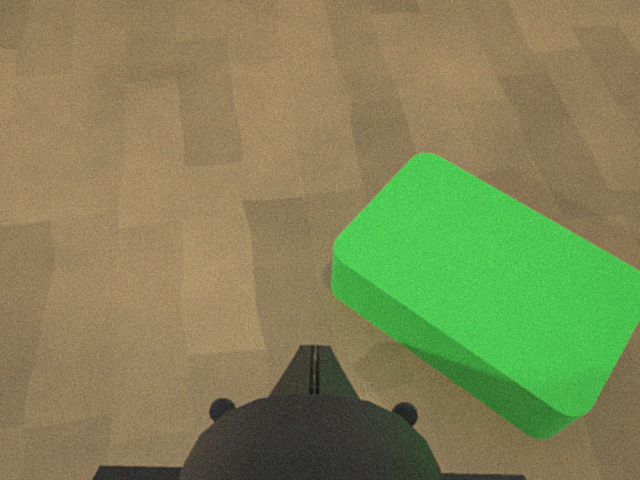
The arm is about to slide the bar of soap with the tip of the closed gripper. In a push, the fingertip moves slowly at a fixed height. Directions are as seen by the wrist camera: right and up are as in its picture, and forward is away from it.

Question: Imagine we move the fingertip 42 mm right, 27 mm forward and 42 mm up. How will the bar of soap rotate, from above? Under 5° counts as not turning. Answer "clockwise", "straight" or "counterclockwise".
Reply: clockwise
